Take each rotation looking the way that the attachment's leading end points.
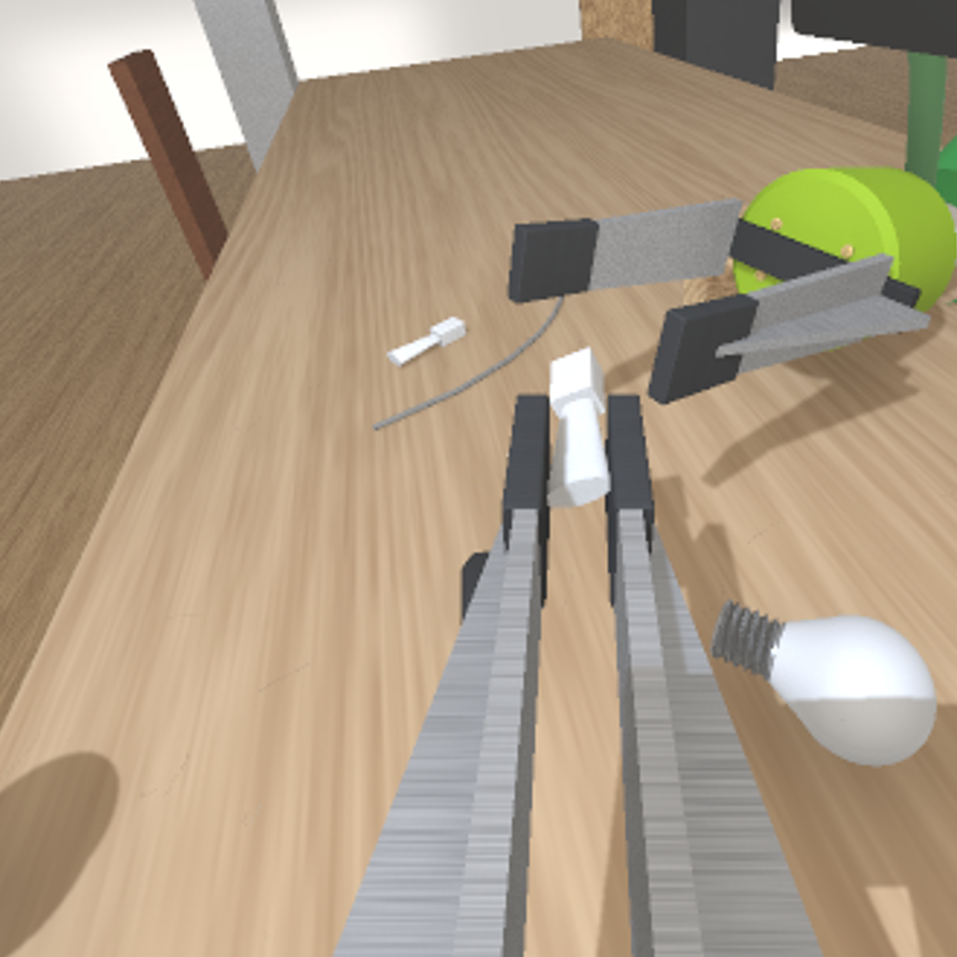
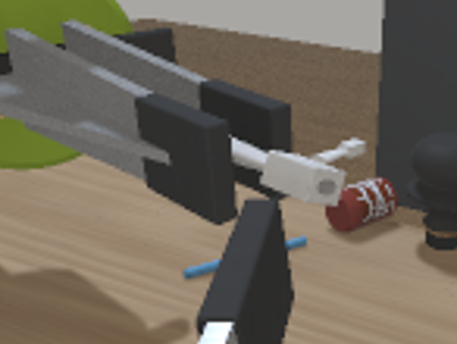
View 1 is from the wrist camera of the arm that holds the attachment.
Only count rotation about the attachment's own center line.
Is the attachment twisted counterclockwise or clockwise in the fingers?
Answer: Counterclockwise
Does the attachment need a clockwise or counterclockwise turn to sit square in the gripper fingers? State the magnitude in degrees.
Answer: 24.8° clockwise
